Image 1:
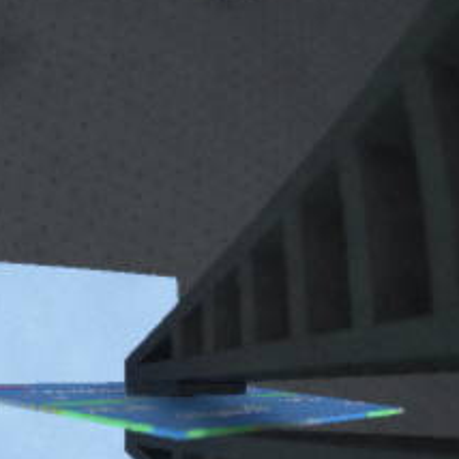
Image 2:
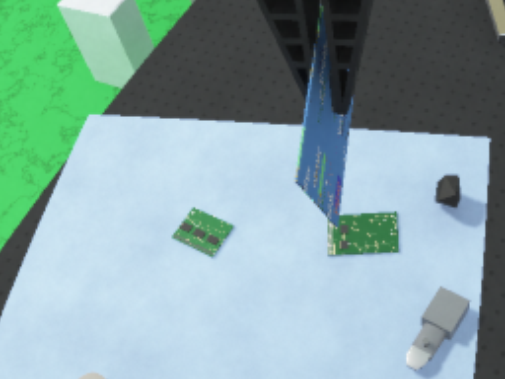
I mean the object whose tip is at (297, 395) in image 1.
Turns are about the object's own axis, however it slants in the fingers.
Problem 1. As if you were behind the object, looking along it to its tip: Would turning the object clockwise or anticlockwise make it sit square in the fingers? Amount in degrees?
7° anticlockwise

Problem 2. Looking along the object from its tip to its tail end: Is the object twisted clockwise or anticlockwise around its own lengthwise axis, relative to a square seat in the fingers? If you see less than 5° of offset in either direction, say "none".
Anticlockwise

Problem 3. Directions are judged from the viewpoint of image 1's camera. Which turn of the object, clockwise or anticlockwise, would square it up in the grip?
Anticlockwise

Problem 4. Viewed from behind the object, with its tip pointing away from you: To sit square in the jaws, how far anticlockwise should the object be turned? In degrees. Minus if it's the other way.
7

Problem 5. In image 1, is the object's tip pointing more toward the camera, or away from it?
Away
